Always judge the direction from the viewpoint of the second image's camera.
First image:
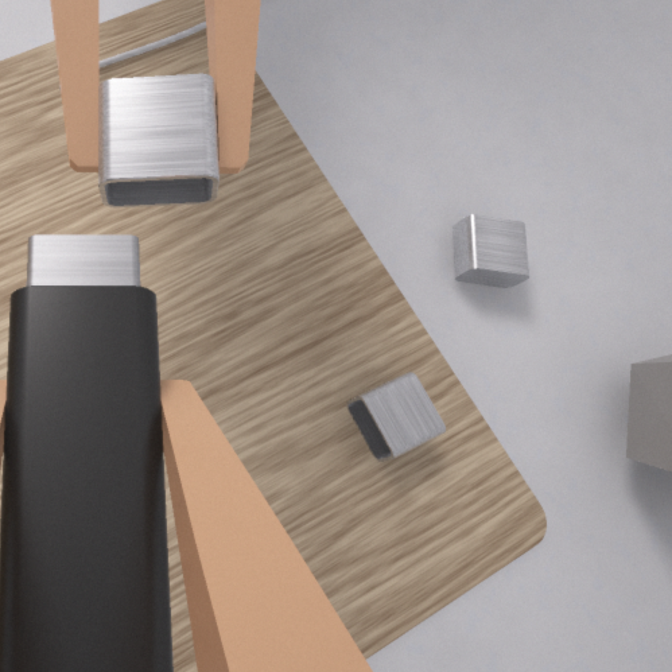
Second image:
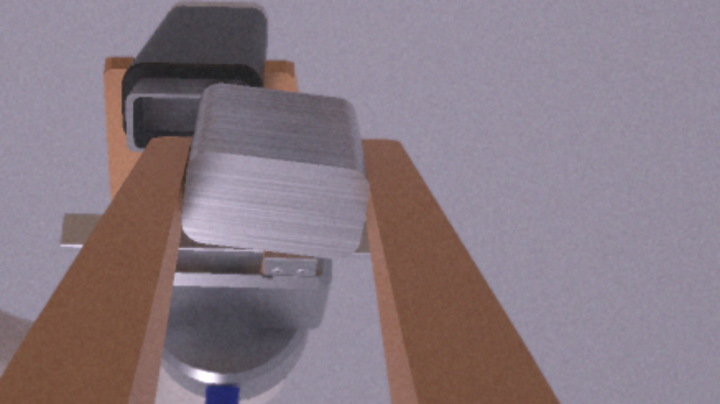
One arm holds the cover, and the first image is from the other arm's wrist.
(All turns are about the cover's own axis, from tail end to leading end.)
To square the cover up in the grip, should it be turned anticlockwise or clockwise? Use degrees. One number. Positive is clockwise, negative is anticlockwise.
-7
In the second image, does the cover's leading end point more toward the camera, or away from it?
Away
